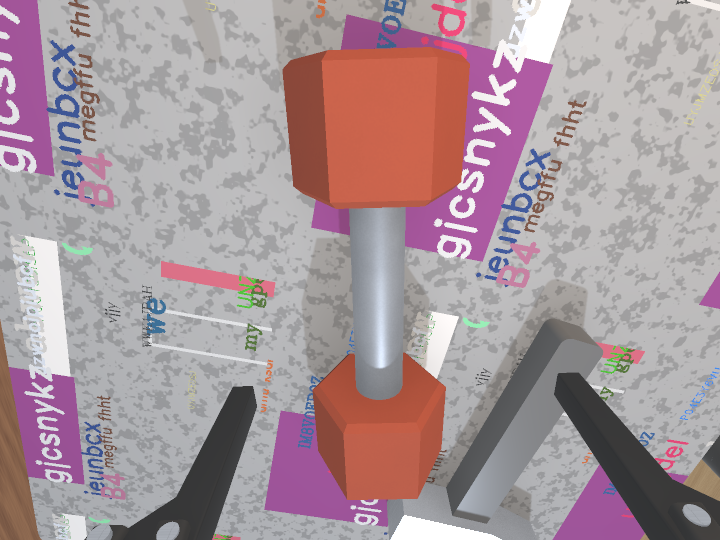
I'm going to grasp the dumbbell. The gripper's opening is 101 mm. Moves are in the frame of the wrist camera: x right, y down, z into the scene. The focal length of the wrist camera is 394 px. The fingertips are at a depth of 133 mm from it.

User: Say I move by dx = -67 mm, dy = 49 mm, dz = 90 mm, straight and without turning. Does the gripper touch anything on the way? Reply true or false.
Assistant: true

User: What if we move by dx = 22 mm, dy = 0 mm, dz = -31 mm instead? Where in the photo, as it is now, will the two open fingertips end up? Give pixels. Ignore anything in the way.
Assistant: (306, 434) and (699, 419)

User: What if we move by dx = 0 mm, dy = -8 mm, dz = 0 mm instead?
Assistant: (255, 371) and (555, 359)

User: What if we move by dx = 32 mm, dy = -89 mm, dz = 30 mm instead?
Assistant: (351, 160) and (597, 146)

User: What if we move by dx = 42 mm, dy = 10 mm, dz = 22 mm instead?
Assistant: (375, 404) and (634, 394)

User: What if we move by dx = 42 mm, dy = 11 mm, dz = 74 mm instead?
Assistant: (372, 372) and (566, 364)

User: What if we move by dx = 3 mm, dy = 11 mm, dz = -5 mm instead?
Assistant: (259, 435) and (572, 423)
